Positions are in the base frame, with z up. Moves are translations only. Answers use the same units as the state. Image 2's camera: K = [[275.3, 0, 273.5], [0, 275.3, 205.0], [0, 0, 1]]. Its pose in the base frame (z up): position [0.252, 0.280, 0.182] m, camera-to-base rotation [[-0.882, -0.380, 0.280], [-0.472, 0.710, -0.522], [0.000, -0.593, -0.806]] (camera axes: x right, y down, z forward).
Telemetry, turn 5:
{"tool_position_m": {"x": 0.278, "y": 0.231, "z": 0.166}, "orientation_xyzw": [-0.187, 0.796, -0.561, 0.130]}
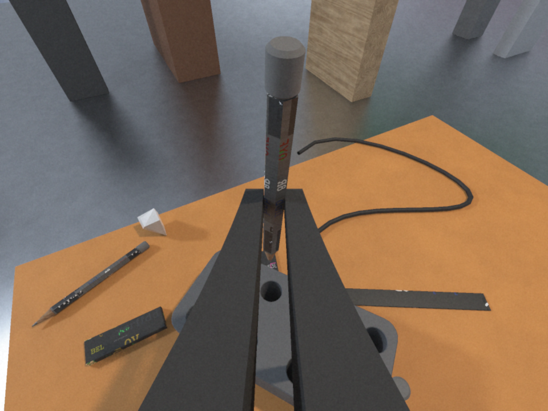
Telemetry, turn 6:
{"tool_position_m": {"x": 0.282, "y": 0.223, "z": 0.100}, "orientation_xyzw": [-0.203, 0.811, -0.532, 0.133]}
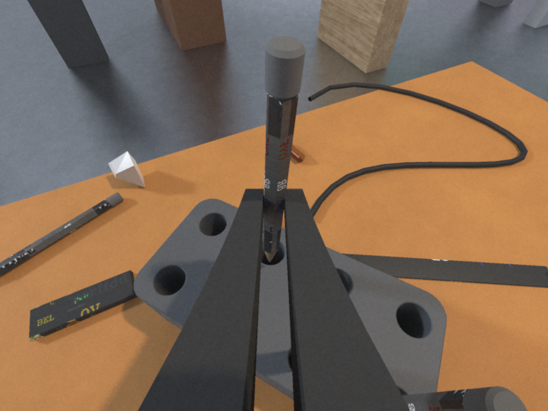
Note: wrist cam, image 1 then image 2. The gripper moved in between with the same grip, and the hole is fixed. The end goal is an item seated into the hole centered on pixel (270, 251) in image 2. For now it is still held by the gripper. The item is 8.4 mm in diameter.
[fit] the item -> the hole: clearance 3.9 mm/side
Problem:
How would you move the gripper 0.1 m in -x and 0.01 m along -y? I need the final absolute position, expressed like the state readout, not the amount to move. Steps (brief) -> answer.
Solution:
Now at {"x": 0.282, "y": 0.223, "z": 0.100}
Move by {"x": -0.100, "y": -0.010, "z": 0.000}
x: 0.282 - 0.100 = 0.182
y: 0.223 - 0.010 = 0.213
z: 0.100 + 0.000 = 0.100
So: {"x": 0.182, "y": 0.213, "z": 0.100}
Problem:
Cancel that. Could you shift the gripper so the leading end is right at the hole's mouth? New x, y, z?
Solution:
{"x": 0.286, "y": 0.215, "z": 0.094}
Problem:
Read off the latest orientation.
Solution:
[-0.203, 0.811, -0.532, 0.133]
